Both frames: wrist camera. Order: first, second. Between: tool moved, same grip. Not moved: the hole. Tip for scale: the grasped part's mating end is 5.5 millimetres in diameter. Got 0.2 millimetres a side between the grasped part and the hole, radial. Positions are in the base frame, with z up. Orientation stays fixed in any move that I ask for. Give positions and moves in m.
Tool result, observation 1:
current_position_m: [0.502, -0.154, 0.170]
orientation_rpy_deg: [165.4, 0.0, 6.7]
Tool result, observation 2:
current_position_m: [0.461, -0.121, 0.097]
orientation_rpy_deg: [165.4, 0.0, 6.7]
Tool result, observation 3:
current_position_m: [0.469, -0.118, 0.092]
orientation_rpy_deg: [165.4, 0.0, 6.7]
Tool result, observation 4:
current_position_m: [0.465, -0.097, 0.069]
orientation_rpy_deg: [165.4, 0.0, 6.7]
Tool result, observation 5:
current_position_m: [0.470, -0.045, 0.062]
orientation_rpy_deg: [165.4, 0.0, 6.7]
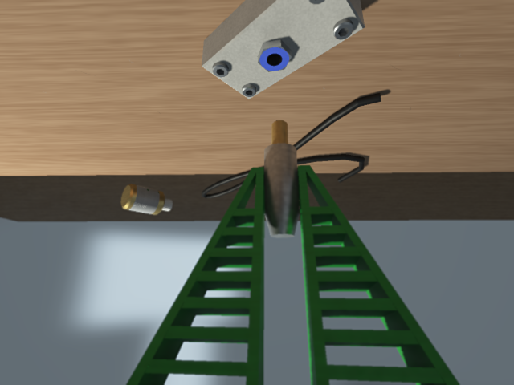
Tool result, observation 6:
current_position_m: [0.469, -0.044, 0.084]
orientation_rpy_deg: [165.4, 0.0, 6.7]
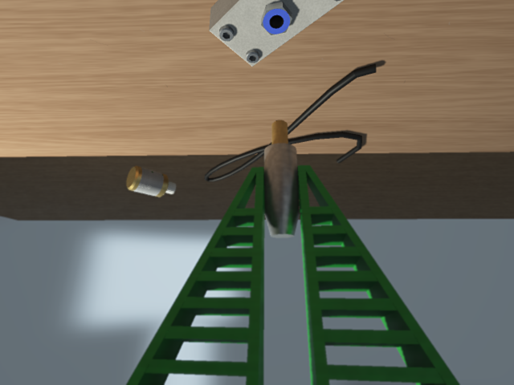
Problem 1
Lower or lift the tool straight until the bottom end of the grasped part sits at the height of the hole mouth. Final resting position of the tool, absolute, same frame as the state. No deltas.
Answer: [0.469, -0.044, 0.036]

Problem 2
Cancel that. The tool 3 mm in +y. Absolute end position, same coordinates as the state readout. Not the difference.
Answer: [0.469, -0.041, 0.084]
